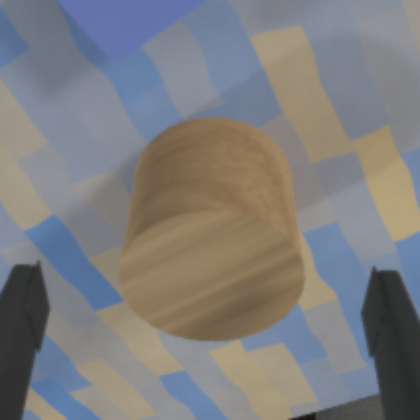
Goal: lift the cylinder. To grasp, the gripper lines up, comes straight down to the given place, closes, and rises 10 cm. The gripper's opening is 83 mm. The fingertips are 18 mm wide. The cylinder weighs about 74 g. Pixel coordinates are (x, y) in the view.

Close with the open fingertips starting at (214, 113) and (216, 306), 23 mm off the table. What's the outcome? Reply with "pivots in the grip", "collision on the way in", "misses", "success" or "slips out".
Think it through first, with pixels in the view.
Way in: clear.
The fingers overlap it by 27 mm from their tips.
Width at the pads: 55 mm
Once gripped, the pads press on it head-on.
Weight: about 74 g
Center of mass: (212, 229), 1 mm horizontally from the middle of where it's gripped
The pads can hold that.
Answer: success
